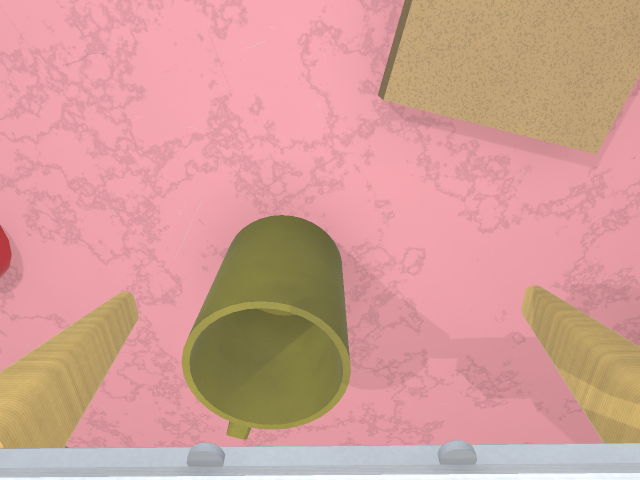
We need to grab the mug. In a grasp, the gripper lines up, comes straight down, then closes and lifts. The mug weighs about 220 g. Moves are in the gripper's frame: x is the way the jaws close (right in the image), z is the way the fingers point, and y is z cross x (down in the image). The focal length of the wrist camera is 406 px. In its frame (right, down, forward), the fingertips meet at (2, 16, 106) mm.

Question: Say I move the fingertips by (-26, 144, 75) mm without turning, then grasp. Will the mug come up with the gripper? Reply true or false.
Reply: false
